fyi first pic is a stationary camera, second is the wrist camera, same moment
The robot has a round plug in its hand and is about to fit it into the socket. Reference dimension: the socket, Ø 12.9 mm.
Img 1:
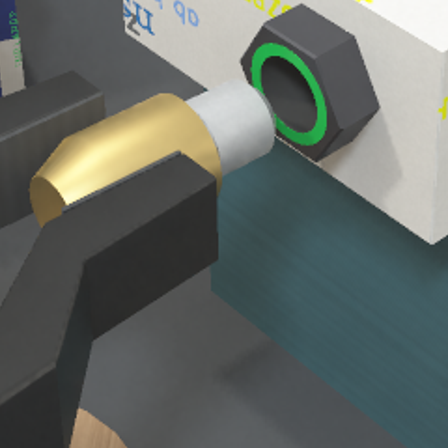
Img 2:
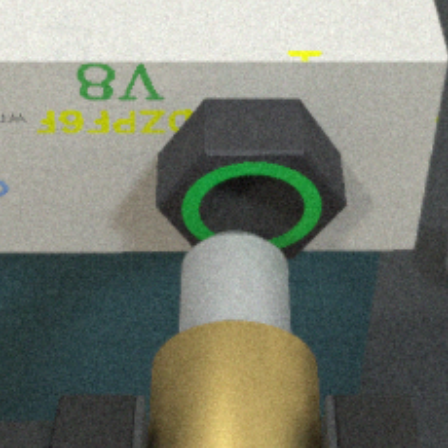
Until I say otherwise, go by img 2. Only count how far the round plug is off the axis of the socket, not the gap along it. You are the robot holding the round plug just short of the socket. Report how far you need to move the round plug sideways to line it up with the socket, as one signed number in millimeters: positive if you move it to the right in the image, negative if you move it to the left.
+2.3 mm

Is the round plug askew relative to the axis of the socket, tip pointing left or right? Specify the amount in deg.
right, 2°

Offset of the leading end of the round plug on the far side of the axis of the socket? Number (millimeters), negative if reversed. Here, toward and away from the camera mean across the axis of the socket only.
2.2

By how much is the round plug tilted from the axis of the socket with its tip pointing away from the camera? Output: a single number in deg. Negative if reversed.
2

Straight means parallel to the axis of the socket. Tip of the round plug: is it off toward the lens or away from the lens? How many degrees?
Away from the lens, 2°
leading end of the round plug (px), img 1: (257, 112)
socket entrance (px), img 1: (288, 94)
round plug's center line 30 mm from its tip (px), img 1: (94, 193)
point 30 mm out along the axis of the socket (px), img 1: (132, 181)
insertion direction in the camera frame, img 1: [0.73, -0.40, 0.56]
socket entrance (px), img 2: (251, 209)
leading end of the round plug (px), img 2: (234, 254)
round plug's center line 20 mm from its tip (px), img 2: (234, 429)
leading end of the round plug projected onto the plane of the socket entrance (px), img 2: (233, 221)
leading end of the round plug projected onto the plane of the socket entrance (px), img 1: (279, 100)
